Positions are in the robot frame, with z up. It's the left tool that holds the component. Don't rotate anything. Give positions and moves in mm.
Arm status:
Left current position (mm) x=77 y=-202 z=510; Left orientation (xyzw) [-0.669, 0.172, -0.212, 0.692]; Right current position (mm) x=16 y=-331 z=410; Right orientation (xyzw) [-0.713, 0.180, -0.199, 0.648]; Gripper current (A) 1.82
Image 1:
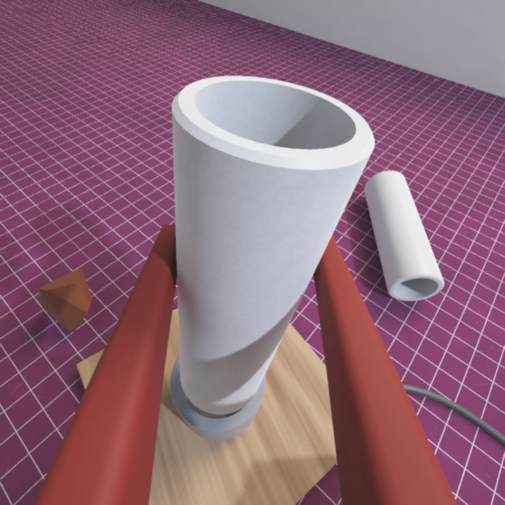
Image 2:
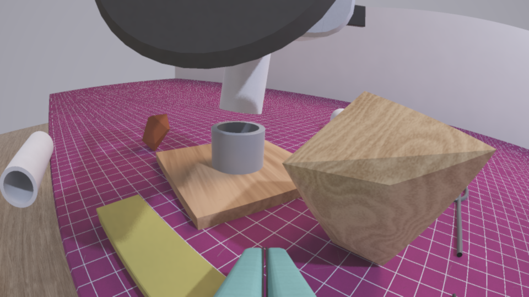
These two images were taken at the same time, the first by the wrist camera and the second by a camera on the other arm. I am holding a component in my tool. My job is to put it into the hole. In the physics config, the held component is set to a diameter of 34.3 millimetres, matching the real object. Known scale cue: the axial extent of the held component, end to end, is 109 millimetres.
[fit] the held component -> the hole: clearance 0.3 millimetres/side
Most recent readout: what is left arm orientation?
[-0.669, 0.172, -0.212, 0.692]
